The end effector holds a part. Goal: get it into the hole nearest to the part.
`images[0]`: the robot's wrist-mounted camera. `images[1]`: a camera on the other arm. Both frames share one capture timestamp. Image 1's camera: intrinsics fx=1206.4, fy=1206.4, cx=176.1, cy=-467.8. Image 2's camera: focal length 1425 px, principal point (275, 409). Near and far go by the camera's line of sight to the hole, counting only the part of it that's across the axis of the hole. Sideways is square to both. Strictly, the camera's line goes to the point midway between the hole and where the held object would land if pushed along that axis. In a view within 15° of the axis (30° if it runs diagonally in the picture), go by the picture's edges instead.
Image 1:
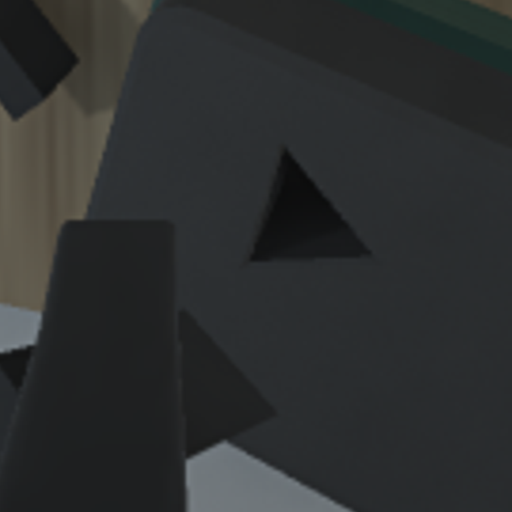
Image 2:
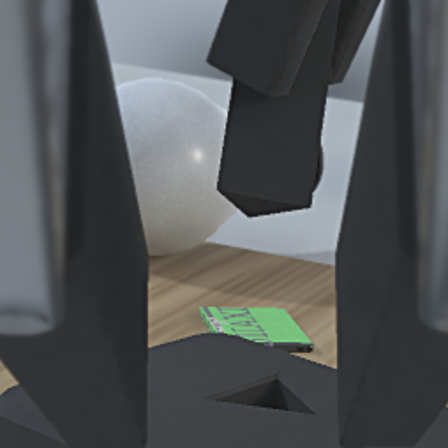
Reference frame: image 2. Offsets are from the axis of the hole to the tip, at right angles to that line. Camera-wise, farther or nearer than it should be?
Nearer
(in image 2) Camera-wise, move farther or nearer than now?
Farther
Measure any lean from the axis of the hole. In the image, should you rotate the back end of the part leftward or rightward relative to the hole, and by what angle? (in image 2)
Leftward, 3°
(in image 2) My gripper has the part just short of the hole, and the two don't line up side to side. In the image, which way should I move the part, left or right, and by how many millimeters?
Right, 4 mm
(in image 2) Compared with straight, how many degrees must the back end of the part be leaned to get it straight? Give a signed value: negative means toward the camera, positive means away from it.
-28°
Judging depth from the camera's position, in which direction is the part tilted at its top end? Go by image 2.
Away from the camera's position
